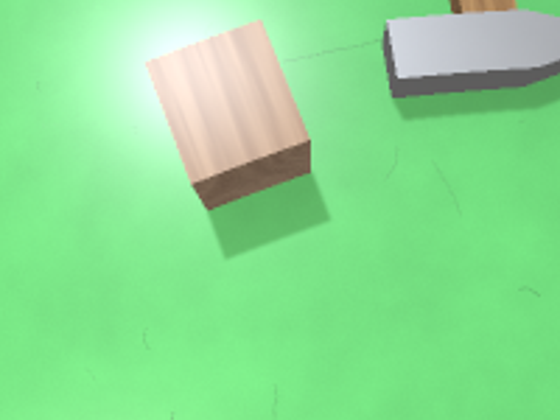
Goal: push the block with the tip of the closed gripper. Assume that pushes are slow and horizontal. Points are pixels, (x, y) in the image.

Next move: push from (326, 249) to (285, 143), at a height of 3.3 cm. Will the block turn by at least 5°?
Yes
